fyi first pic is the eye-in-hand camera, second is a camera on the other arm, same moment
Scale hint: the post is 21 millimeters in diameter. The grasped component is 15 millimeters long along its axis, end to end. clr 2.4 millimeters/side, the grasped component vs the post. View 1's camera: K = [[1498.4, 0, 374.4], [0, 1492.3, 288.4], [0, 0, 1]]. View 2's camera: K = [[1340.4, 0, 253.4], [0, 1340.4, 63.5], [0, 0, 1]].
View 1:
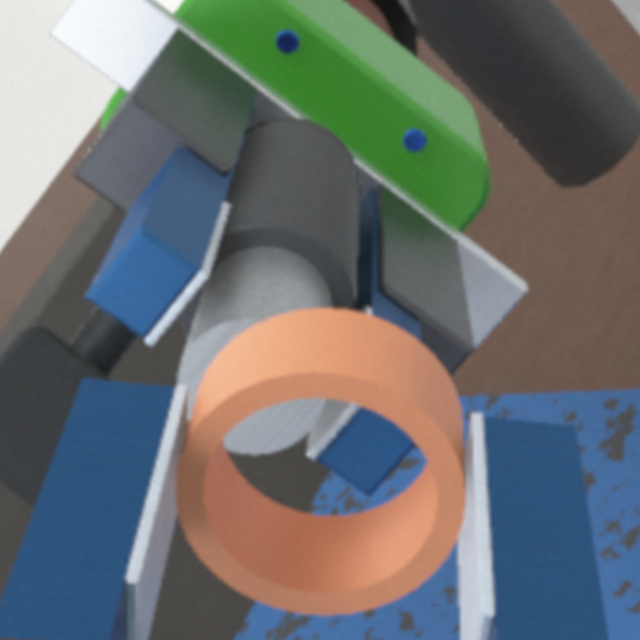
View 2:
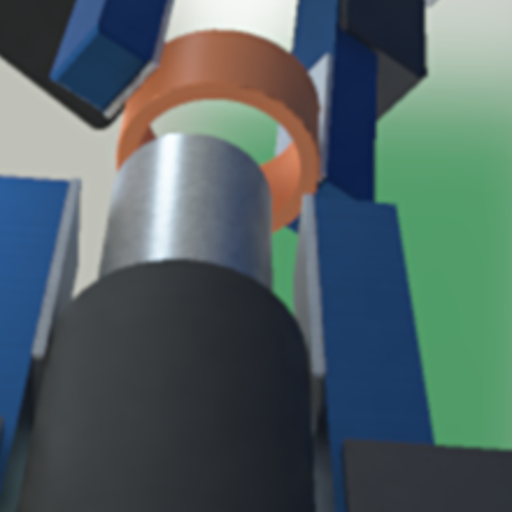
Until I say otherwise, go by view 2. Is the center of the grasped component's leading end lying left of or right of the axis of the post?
Right

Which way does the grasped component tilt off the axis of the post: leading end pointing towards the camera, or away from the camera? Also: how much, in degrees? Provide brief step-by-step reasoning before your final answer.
Leading end at (217, 167)
10 mm back along its center line: (221, 129)
If it were straight, that would be at (219, 133)
The difference has a component of 5.1 px towards the camera
At about 5.25 px/mm, that's 5.1 / 5.25 = 1.0 mm
Its rear end leans asin(1.0 / 10) = 6° that way, so its leading end points away from the camera
Final answer: Away, 6°

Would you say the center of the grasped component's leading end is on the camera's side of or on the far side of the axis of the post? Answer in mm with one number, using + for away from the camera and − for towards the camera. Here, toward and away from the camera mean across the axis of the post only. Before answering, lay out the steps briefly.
View 2: leading end at (217, 167), post at (191, 201)
View 1: leading end at (328, 426), post at (251, 387)
Let g be the gap along the axis, d the offset away from view 2's camera, and s the offset to the right in view 2
s ≈ 3.4 mm
In view 2 it looks 5.7 mm out along the axis: 0.56 g - 0.83 d + 0.01 s = 5.7
In view 1 it looks 9.8 mm across the axis (right is positive): 0.47 d + 0.88 s = 9.8
Solving: g = 31.6 mm, d = 14.5 mm
Final answer: 14.5

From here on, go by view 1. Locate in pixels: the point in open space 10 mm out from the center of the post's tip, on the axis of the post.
(246, 418)

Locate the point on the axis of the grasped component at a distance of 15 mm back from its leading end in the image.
(320, 497)

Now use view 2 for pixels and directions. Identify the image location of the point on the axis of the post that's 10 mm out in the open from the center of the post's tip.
(195, 160)

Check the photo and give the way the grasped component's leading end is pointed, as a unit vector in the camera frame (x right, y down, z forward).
[-0.05, 0.55, -0.83]

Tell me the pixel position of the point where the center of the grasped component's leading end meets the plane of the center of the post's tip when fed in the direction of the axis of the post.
(211, 291)

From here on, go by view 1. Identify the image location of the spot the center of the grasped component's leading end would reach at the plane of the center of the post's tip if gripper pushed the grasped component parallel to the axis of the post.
(334, 328)

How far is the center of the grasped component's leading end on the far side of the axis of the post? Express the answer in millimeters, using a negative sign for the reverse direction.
-10.5

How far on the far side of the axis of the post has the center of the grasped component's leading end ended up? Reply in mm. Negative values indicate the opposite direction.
-10.5
